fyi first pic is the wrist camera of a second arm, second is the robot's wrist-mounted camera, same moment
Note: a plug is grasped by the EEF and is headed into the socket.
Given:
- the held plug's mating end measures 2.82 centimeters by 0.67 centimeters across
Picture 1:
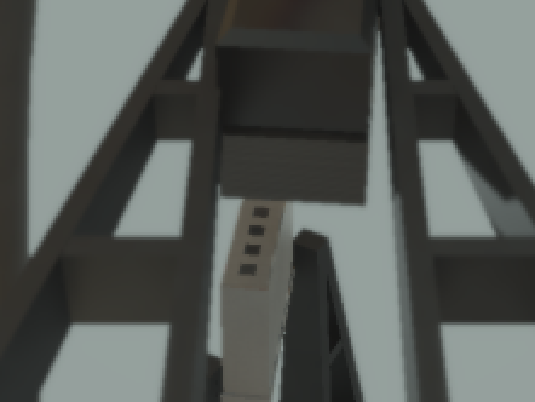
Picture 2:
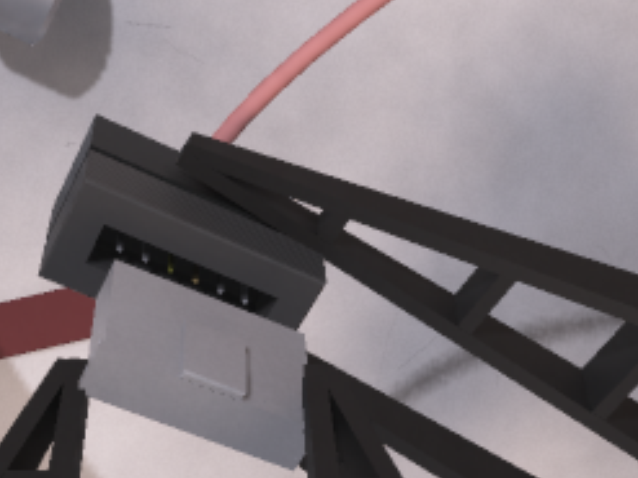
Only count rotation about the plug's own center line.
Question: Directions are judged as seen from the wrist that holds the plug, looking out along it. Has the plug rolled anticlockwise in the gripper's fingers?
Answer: no
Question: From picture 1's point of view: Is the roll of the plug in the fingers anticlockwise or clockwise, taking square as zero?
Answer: anticlockwise
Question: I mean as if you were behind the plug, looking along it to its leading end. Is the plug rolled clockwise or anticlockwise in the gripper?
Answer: clockwise
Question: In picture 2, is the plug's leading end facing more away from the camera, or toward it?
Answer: away
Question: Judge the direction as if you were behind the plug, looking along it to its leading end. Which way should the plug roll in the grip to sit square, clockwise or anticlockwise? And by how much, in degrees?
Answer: 23 degrees anticlockwise
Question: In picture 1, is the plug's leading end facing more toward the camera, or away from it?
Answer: toward
